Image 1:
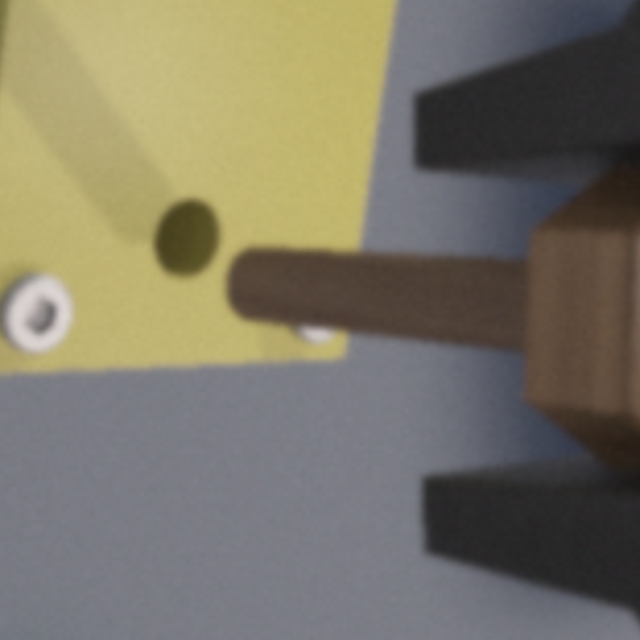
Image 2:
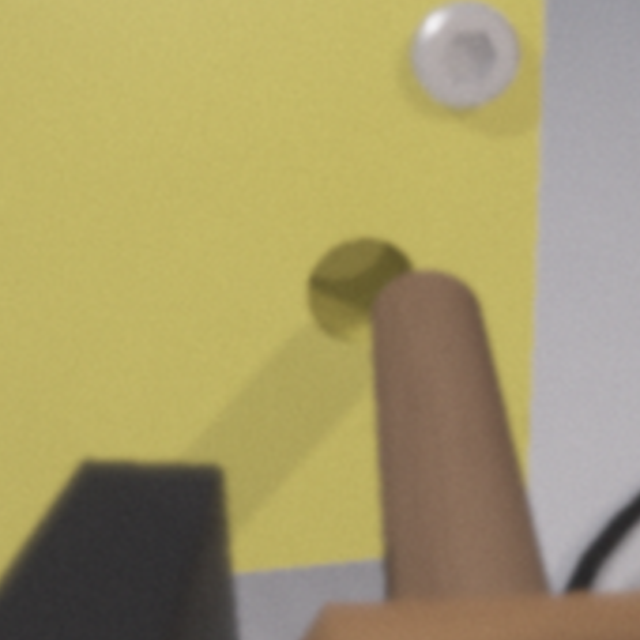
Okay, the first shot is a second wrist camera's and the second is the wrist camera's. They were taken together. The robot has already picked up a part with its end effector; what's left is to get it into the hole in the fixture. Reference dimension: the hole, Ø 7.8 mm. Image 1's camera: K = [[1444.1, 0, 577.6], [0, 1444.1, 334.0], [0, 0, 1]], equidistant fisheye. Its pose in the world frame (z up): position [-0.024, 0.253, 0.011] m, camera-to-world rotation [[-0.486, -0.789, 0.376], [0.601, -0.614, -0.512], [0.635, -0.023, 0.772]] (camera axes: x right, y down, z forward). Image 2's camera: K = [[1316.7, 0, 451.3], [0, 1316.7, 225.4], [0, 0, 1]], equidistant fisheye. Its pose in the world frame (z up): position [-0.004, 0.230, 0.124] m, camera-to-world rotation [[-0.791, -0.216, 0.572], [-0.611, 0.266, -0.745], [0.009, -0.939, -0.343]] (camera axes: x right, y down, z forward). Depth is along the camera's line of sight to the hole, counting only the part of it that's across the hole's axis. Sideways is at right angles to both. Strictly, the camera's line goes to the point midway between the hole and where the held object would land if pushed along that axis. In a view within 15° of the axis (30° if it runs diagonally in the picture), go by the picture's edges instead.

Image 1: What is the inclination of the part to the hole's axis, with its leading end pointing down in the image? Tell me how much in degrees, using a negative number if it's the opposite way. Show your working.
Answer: Leading end at [255, 284]
30 mm back along its center line: [499, 303]
If it were straight, that would be at [494, 362]
The difference has a component of 57.4 px up in the image
At about 13.25 px/mm, that's 57.4 / 13.25 = 4.3 mm
Its rear end leans asin(4.3 / 30) = 8° that way, so its leading end points down in the image
Final answer: 8
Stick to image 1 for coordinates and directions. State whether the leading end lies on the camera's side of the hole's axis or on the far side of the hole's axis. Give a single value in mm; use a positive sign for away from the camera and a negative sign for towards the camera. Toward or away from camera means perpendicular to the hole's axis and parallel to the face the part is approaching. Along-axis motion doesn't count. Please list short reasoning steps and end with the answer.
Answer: Image 1: leading end at [255, 284], hole at [187, 239]
Image 2: leading end at [427, 322], hole at [363, 291]
Let g be the gap along the axis, d the offset away from image 1's camera, and s the offset downward in image 1
s ≈ 2.0 mm
In image 1 it looks 7.0 mm out along the axis: 0.59 g + 0.81 d - 0.01 s = 7.0
In image 2 it looks 3.3 mm out along the axis: 0.42 g - 0.75 d + 0.51 s = 3.3
Solving: g = 9.1 mm, d = 2.0 mm
Final answer: 2.0
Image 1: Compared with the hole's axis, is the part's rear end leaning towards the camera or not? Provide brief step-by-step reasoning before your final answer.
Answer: If it were straight, the part would be seen about 39° from end-on
It's seen about 38° from end-on
Its rear end leans 39 - 38 = 1° towards the camera, so its leading end points away from the camera
Final answer: Yes
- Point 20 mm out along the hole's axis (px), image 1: [322, 280]
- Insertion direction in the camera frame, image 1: [-0.76, -0.22, 0.62]
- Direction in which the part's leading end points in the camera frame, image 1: [-0.77, -0.07, 0.63]
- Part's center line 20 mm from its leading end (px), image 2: [452, 495]
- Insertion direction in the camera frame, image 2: [-0.23, -0.34, 0.91]
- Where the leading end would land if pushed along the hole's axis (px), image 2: [398, 267]
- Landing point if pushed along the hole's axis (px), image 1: [197, 265]
